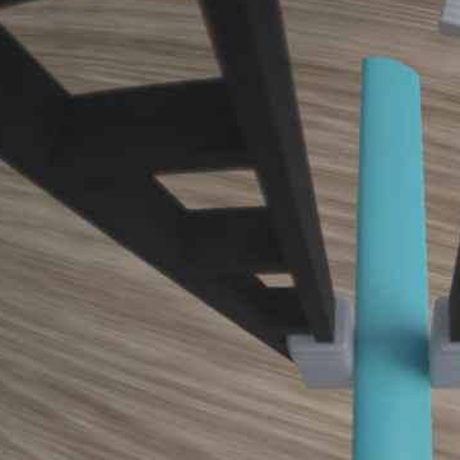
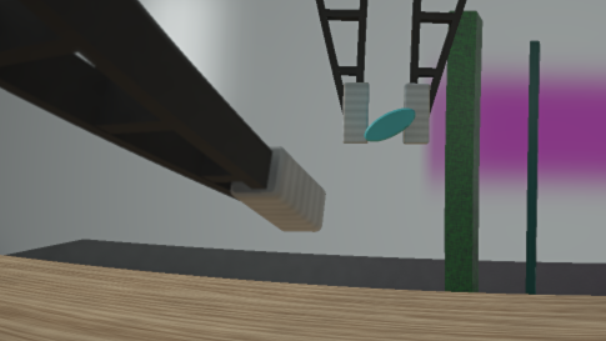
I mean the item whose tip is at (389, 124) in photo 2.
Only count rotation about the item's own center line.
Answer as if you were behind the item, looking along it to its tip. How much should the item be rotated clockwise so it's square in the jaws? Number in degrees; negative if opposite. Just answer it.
-28.3
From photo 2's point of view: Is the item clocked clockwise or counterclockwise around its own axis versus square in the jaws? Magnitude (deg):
counterclockwise, 28.3°
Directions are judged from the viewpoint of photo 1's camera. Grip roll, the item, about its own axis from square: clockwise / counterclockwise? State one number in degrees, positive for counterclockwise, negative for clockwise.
-28.3
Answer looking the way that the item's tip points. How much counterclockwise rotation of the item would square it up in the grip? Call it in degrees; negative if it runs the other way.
28.3
